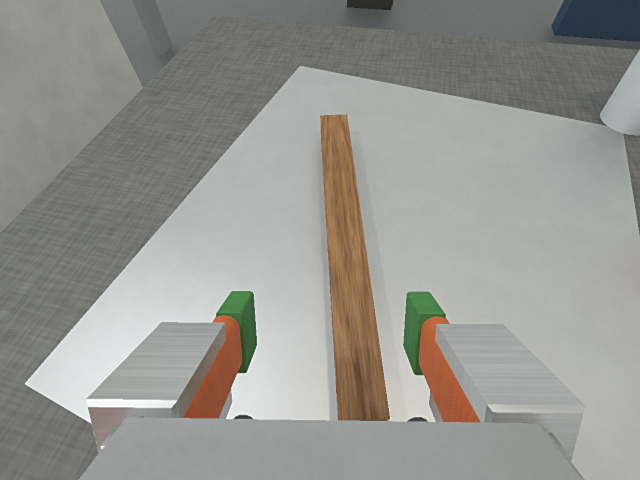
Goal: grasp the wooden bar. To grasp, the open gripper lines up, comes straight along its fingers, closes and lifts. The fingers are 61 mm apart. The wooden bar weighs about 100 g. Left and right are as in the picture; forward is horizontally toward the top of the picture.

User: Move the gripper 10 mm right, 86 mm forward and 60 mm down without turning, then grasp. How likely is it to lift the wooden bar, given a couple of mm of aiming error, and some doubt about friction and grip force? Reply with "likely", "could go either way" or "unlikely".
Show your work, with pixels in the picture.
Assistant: Open fingertips: (299, 233) and (384, 233)
Their height above the table: 32 mm
Way in: clear.
The fingers overlap it by 1 mm from their tips.
Width at the pads: 27 mm
Once gripped, the pads press on it head-on.
Weight: about 100 g
Center of mass: (343, 229)
The pads can hold that.
Answer: likely

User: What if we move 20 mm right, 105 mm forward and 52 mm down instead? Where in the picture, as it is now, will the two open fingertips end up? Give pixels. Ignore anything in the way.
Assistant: (313, 206) and (397, 206)

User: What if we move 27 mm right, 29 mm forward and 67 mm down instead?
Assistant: (323, 312) and (420, 313)
